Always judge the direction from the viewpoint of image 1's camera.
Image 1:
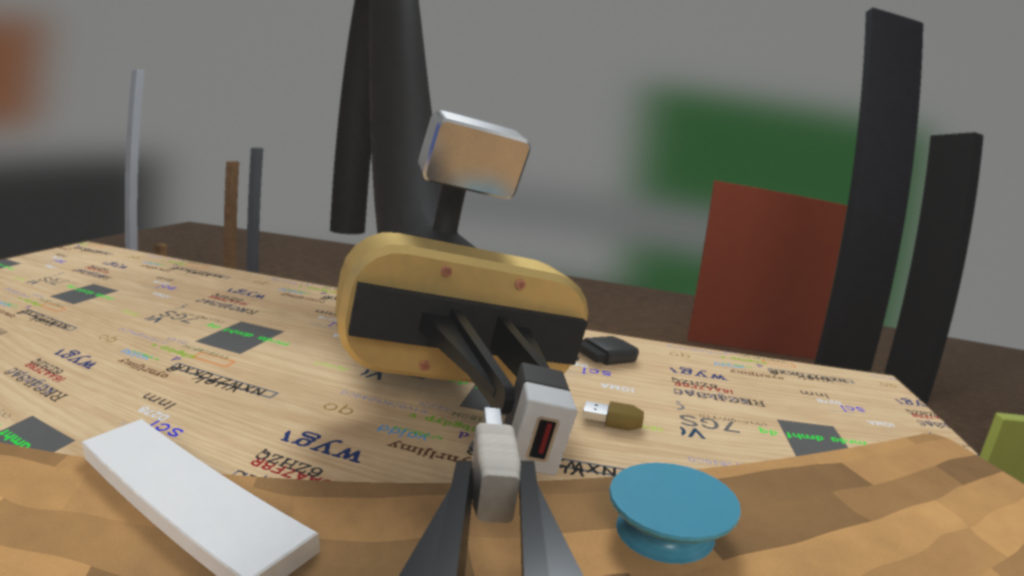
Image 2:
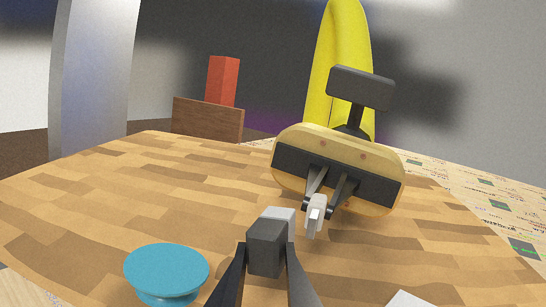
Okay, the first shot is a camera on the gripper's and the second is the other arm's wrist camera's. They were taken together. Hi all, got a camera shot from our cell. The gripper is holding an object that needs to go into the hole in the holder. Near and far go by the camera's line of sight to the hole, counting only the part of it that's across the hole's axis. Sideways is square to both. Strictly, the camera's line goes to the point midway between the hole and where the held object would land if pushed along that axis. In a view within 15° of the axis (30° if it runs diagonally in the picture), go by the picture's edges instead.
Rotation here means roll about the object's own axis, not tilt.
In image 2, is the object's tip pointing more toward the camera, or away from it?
toward

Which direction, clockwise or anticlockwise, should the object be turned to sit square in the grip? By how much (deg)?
anticlockwise, 8°
